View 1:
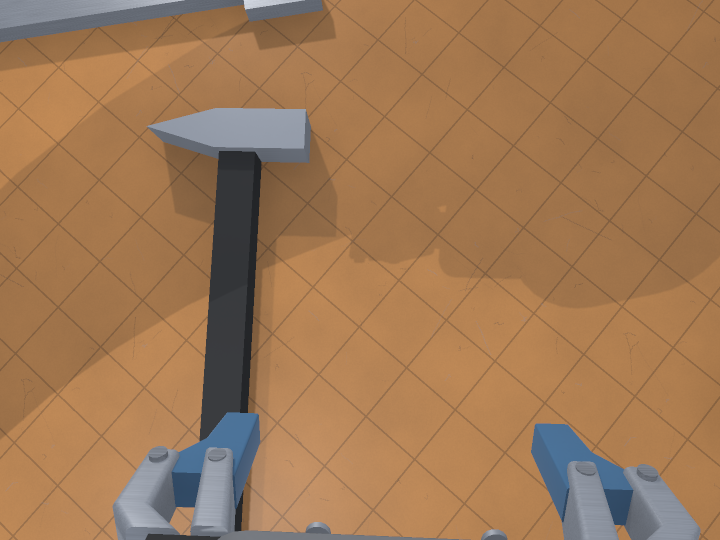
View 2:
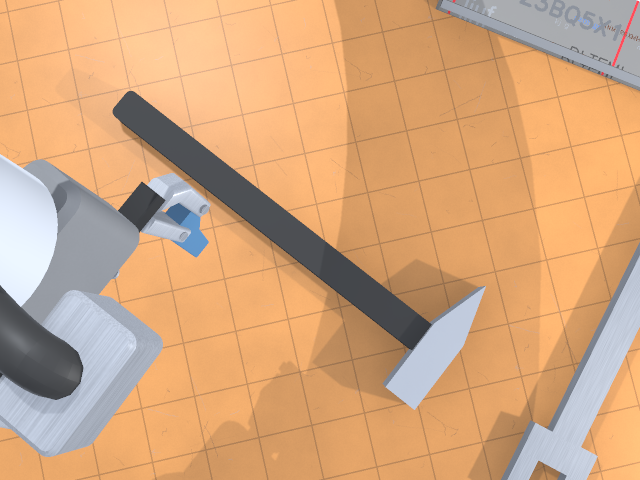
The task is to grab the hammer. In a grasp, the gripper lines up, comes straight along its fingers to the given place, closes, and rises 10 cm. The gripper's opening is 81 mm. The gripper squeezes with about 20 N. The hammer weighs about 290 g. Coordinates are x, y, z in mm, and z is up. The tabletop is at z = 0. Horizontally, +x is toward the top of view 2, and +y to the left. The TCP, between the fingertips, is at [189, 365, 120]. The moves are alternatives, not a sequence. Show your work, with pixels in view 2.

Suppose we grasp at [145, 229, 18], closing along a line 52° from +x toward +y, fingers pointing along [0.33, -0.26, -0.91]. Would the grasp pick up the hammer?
Open fingertips: [347, 349] and [455, 433]
Their height above the table: 18 mm
Way in: clear.
The fingers overlap it by 5 mm from their tips.
Width at the pads: 21 mm
Once gripped, the pads press on it head-on.
Weight: about 290 g
Center of mass: [406, 330]
The pads can hold that.
Answer: Yes.

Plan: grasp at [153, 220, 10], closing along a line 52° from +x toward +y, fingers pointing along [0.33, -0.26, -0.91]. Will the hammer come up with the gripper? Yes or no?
Open fingertips: [361, 335] and [466, 418]
Their height above the table: 10 mm
Way in: clear.
The fingers overlap it by 15 mm from their tips.
Width at the pads: 21 mm
Once gripped, the pads press on it head-on.
Weight: about 290 g
Center of mass: [406, 330]
The pads can hold that.
Answer: Yes

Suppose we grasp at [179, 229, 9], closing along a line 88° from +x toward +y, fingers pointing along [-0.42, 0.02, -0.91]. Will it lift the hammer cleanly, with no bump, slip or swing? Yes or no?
Open fingertips: [332, 331] and [463, 337]
Their height above the table: 9 mm
Way in: a finger hits the hammer at [469, 318].
Answer: No
